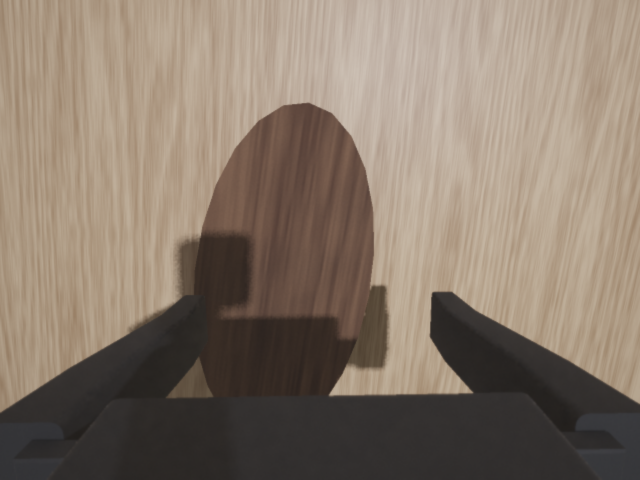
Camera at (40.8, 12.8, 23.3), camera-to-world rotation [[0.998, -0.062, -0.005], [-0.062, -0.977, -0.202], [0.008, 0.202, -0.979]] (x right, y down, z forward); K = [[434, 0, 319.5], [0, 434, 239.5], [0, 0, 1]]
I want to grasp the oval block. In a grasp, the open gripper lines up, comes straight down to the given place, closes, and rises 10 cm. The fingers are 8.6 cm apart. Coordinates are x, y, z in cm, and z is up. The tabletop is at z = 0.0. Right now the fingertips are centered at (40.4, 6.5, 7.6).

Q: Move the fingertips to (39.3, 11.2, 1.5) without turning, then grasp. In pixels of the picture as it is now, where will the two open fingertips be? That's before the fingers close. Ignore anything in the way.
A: (203, 185) and (375, 183)

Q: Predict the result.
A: It's held firmly, and lifts cleanly.
